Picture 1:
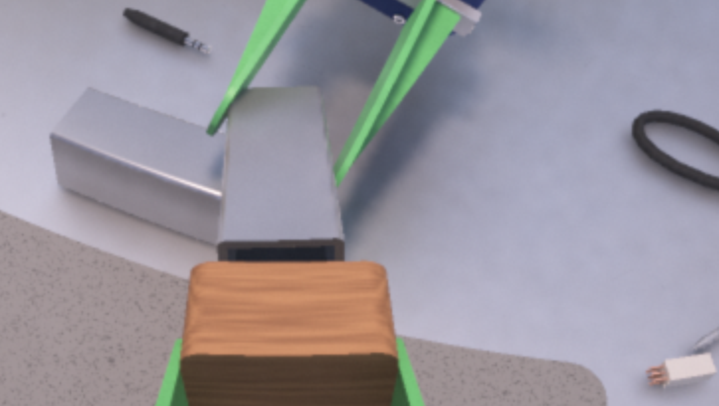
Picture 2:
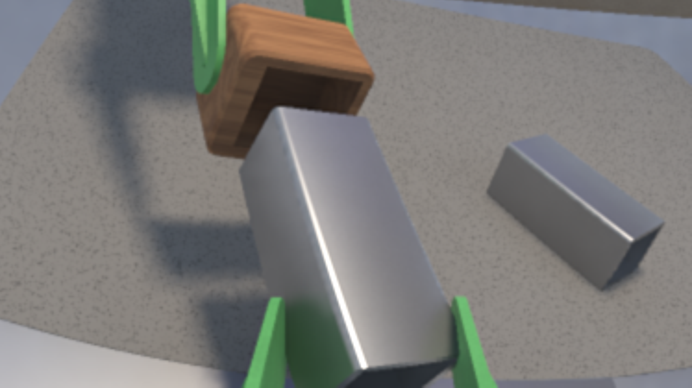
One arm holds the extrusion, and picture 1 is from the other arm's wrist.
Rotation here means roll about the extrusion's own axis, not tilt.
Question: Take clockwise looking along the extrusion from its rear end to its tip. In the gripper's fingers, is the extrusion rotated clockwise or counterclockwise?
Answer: clockwise
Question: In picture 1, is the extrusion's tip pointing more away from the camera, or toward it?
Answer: toward
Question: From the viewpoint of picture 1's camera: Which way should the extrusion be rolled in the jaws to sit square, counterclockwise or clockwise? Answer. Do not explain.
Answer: clockwise
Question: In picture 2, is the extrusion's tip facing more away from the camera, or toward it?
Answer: away
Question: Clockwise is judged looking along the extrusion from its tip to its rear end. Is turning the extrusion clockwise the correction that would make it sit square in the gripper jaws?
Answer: yes
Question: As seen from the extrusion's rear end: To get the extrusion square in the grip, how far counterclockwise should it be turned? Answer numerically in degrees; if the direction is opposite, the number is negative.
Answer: 28
